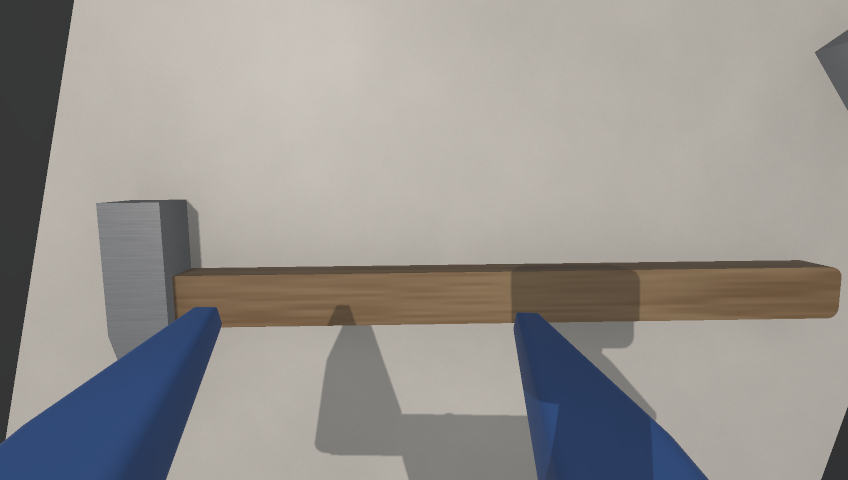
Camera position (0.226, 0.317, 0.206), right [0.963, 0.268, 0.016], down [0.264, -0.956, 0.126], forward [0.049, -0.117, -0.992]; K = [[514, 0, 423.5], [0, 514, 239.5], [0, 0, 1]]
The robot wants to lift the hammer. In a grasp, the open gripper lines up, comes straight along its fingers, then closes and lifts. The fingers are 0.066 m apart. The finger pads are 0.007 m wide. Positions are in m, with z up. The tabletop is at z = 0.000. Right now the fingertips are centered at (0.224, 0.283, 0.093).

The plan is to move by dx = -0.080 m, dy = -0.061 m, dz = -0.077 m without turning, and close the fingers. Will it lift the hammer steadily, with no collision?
Yes.

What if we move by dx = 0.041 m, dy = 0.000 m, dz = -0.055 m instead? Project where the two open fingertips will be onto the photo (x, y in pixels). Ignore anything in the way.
(403, 303) and (600, 306)

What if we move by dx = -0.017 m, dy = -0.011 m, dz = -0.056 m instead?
(227, 288) and (426, 291)

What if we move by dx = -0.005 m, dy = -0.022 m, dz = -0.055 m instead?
(252, 328) and (450, 331)

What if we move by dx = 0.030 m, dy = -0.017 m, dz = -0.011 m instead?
(341, 397) and (602, 400)

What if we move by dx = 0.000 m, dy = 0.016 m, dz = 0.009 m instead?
(219, 256) and (545, 262)

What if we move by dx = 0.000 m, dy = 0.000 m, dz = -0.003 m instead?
(224, 312) and (512, 317)
